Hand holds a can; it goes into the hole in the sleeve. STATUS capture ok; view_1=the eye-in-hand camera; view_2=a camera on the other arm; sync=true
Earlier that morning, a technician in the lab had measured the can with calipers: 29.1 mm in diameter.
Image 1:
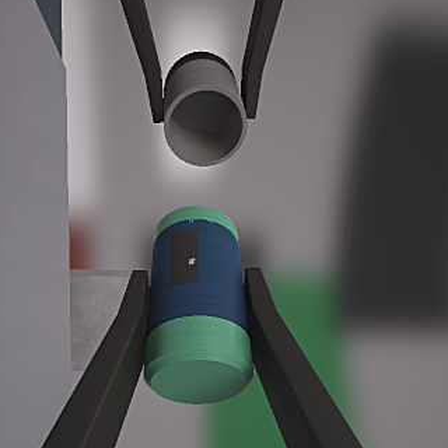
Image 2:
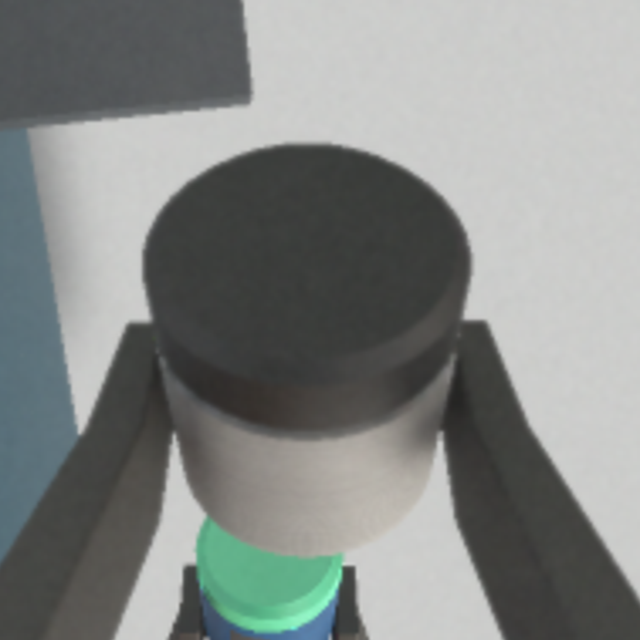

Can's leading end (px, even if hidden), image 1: (195, 235)
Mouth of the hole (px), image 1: (205, 129)
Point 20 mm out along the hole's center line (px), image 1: (209, 153)
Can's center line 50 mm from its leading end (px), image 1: (198, 358)
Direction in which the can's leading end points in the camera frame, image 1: [-0.01, -0.77, 0.64]
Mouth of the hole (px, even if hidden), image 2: (307, 442)
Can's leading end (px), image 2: (269, 544)
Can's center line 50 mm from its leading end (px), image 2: (269, 632)
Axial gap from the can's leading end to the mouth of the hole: 55.1 mm
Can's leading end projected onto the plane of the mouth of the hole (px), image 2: (257, 377)
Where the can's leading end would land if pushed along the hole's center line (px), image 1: (189, 154)
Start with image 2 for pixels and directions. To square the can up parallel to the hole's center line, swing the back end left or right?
Right
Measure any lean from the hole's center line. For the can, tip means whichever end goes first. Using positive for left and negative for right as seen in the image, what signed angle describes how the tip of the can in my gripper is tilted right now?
-2°
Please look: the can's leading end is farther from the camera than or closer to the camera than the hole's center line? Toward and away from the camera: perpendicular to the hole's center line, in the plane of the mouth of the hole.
Farther
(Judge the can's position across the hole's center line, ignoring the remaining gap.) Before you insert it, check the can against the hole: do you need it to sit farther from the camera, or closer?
Closer
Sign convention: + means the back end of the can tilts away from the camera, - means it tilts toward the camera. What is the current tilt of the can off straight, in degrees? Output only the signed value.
+2
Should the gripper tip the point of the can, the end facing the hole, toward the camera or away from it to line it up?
Away from it
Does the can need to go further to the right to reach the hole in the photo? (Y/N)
Y
